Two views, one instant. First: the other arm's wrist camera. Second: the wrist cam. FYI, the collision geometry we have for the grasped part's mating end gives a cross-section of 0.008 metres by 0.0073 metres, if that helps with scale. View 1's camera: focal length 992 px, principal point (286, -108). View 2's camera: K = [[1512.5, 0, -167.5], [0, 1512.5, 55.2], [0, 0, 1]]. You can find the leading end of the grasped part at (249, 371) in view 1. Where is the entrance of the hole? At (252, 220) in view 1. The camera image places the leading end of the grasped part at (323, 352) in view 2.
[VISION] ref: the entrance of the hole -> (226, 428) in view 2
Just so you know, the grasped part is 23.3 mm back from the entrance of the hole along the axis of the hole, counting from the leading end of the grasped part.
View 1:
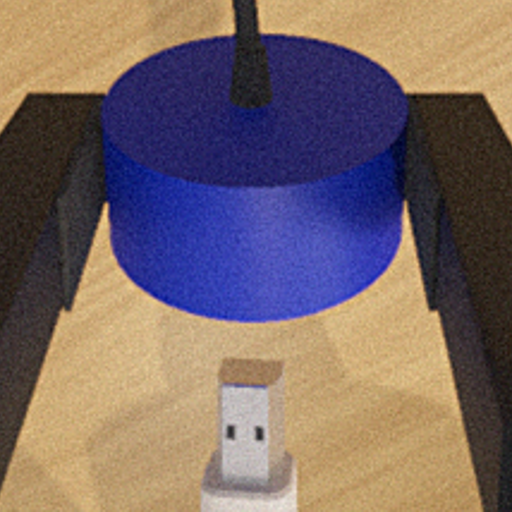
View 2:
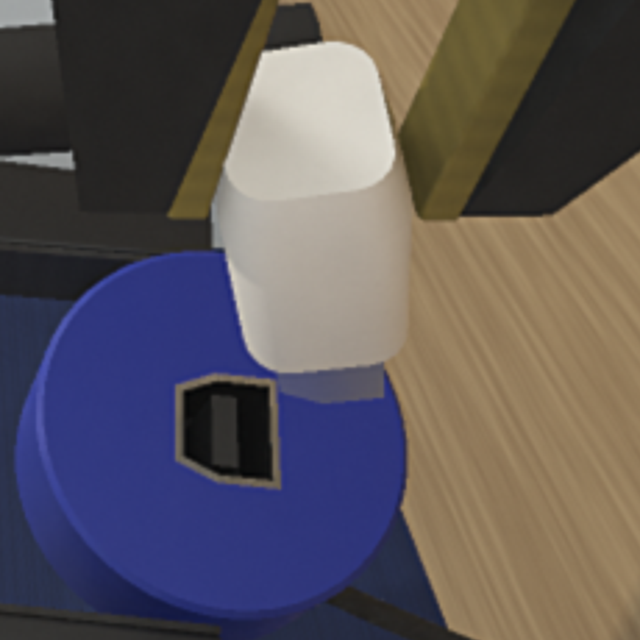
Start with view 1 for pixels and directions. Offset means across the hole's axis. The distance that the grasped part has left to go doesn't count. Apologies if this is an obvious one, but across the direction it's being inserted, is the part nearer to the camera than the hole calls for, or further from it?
further
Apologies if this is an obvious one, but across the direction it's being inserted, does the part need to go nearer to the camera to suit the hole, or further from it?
nearer
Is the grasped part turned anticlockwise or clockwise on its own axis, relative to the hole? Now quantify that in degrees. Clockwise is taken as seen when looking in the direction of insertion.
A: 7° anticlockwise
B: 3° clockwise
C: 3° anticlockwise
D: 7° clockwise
A
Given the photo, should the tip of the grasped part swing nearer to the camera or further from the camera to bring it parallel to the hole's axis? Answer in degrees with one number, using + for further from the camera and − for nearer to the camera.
-18
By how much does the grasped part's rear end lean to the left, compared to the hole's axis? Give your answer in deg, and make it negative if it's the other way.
1
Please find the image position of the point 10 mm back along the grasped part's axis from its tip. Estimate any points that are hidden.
(249, 452)
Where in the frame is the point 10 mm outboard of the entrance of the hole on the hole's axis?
(253, 292)
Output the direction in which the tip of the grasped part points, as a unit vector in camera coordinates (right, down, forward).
[0.00, -1.00, 0.01]
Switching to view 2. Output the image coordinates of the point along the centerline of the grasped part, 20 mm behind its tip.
(313, 248)
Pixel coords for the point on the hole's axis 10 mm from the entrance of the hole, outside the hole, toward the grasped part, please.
(255, 394)
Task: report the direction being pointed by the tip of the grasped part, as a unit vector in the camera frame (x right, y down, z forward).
[0.30, 0.50, 0.81]
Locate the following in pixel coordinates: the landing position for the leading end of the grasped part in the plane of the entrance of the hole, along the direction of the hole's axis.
(246, 437)
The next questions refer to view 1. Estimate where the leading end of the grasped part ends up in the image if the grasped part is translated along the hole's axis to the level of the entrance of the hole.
(247, 211)
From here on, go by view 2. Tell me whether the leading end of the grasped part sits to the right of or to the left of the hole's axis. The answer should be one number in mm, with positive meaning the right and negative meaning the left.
1.7
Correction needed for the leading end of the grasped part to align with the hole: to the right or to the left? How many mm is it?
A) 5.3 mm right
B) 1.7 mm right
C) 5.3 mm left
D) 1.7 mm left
D
